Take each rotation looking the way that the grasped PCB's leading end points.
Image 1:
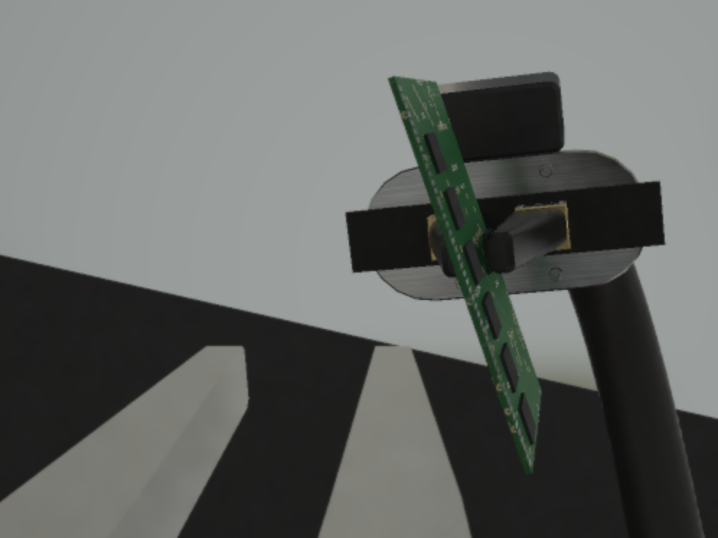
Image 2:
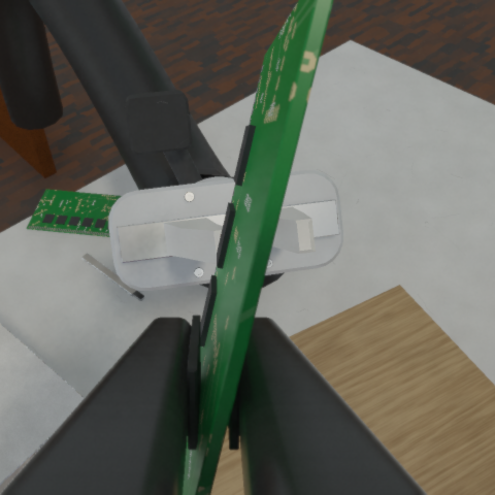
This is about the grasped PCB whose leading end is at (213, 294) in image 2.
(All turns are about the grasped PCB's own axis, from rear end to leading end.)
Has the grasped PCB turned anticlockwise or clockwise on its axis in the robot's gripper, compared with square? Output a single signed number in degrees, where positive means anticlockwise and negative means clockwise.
-13

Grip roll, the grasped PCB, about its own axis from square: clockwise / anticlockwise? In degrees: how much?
clockwise, 13°
